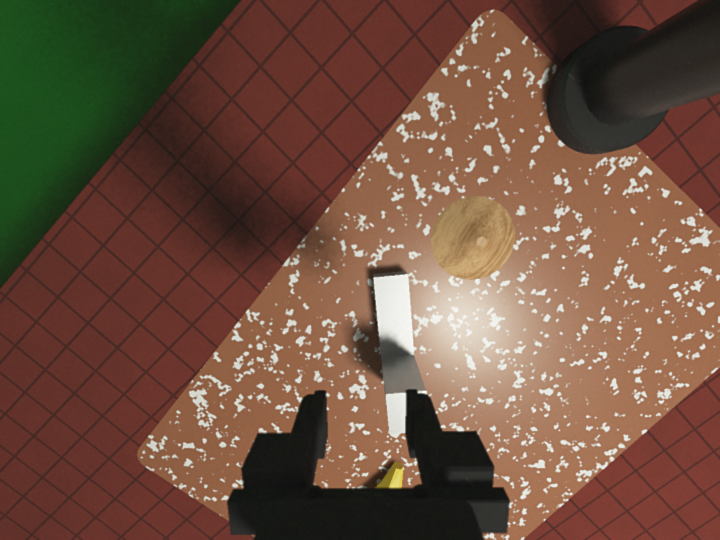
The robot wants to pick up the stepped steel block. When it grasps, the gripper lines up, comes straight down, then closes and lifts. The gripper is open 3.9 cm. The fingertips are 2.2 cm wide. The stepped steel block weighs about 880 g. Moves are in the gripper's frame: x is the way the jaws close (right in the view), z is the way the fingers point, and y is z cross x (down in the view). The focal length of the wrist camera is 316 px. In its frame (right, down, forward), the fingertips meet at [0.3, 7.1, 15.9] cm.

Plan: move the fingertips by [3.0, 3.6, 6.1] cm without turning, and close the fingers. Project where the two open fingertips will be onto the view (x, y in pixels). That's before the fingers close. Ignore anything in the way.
[381, 403] and [436, 402]

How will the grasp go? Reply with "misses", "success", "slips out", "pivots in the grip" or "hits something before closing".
misses

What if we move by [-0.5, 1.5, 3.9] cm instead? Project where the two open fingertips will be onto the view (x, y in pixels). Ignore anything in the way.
[327, 395] and [389, 394]

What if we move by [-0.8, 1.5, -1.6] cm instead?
[307, 464] and [391, 463]

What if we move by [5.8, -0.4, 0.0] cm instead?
[443, 404] and [522, 403]

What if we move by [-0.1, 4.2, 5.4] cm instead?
[336, 417] and [392, 416]
